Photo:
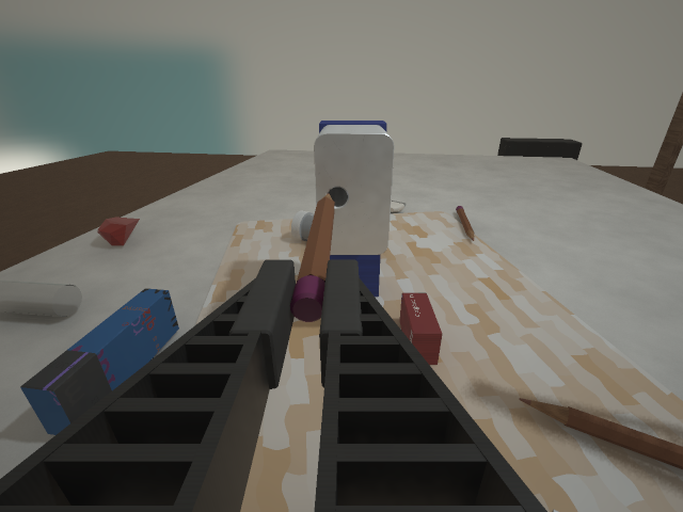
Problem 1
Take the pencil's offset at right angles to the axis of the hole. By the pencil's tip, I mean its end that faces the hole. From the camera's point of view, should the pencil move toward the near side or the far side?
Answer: Toward the far side.
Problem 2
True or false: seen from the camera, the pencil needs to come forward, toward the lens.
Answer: False
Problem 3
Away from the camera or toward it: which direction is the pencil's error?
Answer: Toward the camera.
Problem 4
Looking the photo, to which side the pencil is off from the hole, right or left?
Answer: Left
